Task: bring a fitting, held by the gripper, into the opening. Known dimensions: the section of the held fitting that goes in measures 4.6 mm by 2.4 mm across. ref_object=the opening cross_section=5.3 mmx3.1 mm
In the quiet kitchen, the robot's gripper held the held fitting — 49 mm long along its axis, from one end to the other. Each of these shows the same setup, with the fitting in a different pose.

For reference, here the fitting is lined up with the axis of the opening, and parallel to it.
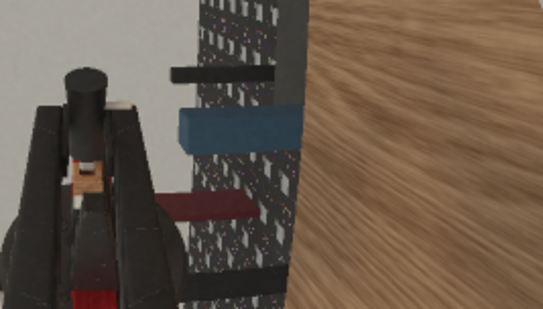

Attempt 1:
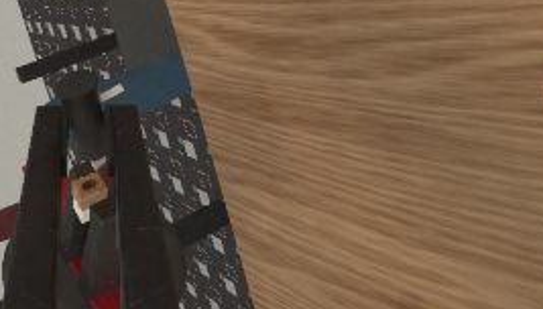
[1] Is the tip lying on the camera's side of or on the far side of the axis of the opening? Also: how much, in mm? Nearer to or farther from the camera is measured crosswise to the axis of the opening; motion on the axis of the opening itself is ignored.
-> 2.3 mm to the far side

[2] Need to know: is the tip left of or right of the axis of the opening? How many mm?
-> 2.8 mm right

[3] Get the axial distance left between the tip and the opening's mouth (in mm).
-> 11.7

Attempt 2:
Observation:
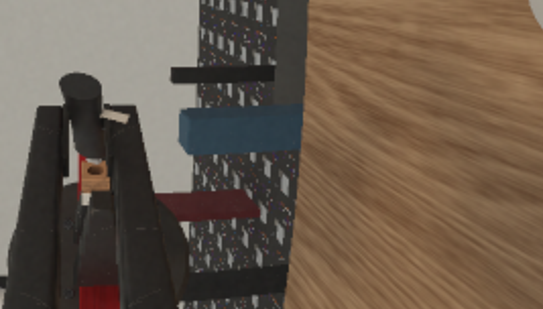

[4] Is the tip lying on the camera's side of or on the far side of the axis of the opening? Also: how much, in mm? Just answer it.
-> 2.1 mm to the camera's side

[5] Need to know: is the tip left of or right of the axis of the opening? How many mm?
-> 0.5 mm left

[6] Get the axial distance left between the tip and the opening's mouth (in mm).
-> 12.1

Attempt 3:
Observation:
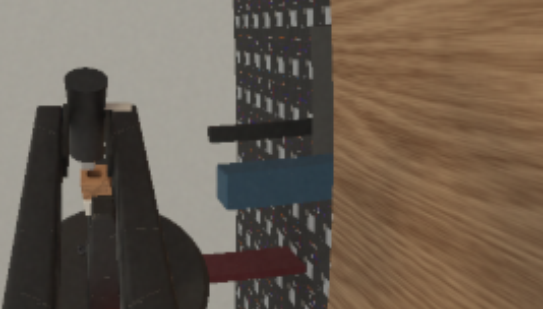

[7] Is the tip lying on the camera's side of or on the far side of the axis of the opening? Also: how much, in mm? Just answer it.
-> 2.2 mm to the camera's side

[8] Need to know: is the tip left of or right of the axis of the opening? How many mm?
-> 1.9 mm left

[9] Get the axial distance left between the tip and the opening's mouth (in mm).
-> 8.5

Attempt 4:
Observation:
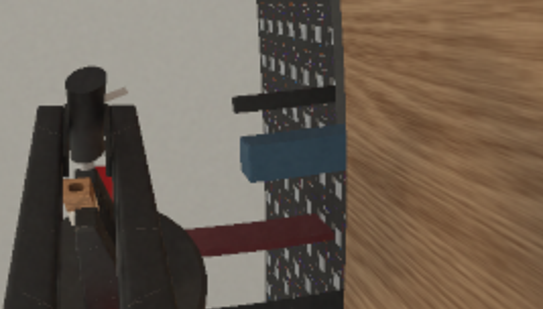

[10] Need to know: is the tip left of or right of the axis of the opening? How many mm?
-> 5.2 mm right

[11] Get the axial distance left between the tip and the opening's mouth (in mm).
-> 11.7
